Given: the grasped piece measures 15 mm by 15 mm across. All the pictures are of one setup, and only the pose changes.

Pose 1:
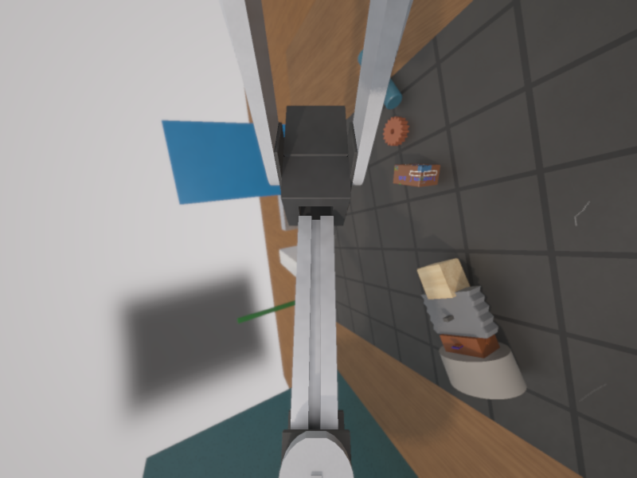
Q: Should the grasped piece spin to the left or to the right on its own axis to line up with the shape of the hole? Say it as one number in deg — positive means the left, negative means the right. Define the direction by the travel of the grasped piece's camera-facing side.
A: 0

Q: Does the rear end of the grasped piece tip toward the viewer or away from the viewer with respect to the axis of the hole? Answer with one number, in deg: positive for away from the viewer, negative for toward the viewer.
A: +1

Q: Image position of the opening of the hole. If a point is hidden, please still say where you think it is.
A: (315, 214)

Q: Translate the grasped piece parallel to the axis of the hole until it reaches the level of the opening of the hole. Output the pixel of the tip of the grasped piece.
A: (316, 214)

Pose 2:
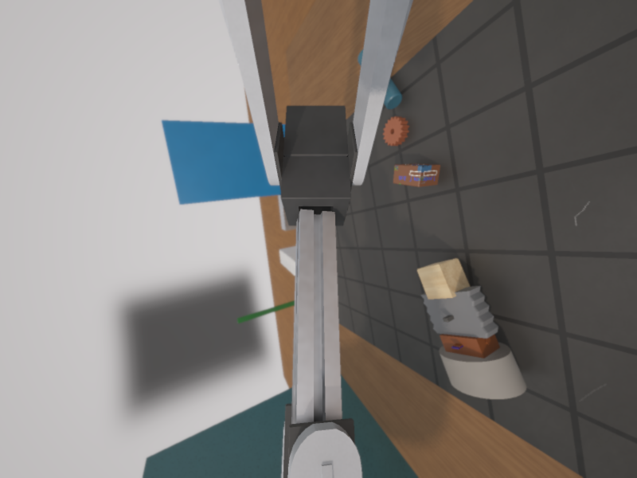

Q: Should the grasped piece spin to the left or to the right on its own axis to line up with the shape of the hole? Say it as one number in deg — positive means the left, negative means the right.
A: +11

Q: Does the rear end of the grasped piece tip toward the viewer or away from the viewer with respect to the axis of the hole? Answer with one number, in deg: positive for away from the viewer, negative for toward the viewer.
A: +2

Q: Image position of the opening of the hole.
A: (315, 214)

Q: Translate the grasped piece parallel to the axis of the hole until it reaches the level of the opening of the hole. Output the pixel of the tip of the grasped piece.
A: (314, 212)

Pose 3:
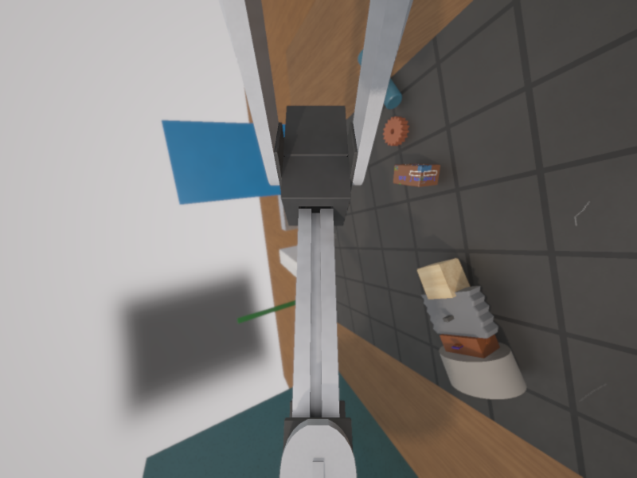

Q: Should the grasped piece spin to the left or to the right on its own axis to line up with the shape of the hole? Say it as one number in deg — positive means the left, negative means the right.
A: 0

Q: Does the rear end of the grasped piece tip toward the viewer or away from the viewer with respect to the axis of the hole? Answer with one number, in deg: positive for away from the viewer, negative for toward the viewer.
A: 0

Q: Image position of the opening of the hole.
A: (315, 214)

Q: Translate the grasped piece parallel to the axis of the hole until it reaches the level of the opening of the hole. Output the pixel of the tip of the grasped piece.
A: (315, 214)

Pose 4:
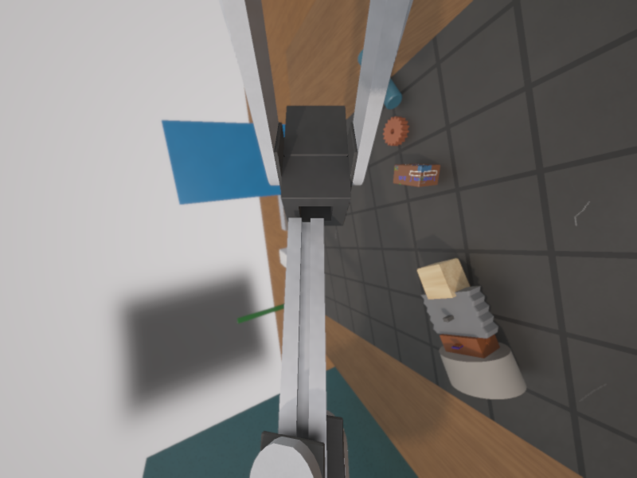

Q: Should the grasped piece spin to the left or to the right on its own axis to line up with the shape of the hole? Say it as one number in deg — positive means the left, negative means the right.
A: 0

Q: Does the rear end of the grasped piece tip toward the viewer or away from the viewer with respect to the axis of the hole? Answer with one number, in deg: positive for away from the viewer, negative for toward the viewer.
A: 0

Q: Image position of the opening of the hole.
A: (315, 214)

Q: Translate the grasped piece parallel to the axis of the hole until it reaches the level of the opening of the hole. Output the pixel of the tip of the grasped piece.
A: (306, 214)

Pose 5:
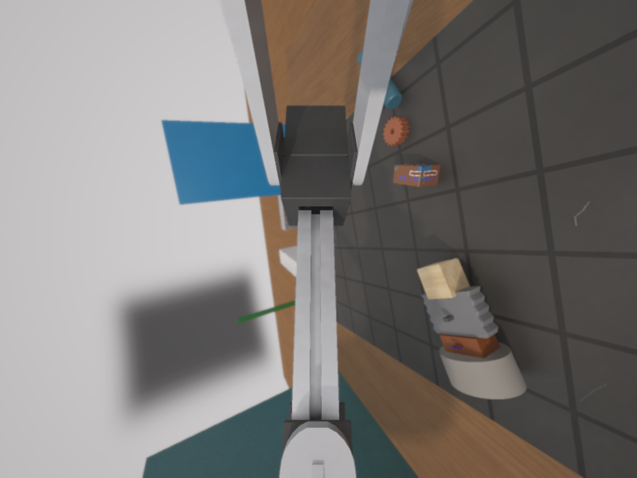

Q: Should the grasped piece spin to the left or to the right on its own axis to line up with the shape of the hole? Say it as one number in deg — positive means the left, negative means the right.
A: 0

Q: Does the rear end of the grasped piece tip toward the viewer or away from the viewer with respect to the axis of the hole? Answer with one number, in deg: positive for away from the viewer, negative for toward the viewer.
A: 0

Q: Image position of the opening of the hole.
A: (315, 214)

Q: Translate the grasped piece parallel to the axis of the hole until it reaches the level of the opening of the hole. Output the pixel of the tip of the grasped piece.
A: (315, 214)

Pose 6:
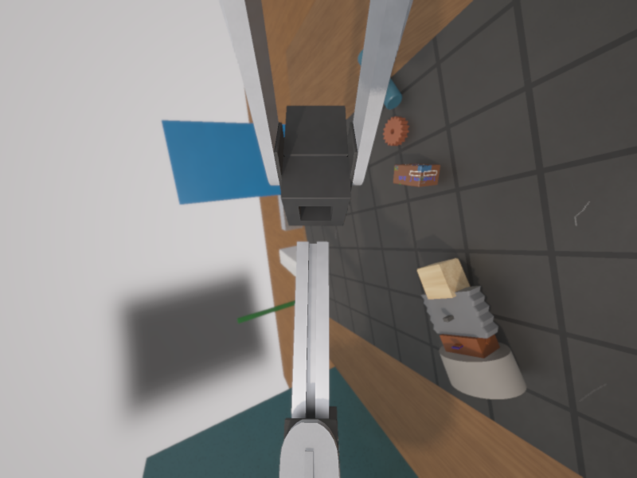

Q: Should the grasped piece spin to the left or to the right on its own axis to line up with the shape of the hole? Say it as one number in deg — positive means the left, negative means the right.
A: -2

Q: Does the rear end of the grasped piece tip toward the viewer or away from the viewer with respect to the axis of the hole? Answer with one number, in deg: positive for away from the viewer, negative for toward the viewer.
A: +8

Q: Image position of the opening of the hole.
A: (315, 214)

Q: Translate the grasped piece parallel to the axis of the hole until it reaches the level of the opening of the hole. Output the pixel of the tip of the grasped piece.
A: (313, 225)

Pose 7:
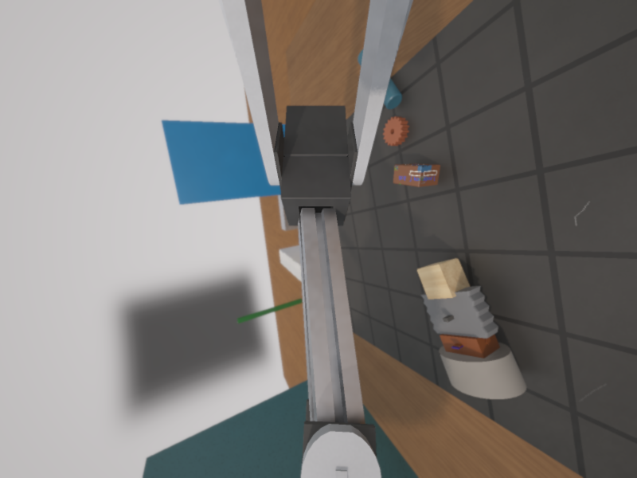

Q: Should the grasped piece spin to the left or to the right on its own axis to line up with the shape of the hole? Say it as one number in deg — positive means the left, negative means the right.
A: +11

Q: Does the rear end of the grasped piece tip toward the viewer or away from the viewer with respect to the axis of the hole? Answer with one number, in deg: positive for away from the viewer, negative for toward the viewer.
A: -2

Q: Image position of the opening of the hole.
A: (315, 214)

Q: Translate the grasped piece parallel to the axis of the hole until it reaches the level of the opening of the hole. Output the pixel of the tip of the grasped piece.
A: (315, 214)

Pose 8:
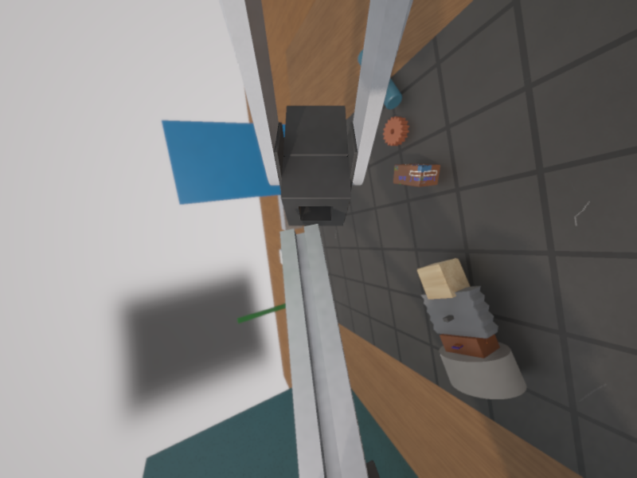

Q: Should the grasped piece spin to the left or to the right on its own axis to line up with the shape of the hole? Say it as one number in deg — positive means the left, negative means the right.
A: -7

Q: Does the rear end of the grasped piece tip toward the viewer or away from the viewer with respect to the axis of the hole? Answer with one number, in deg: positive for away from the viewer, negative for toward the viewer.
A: -12

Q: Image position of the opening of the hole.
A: (315, 214)

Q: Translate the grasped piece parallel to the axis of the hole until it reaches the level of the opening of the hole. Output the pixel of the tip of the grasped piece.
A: (303, 206)
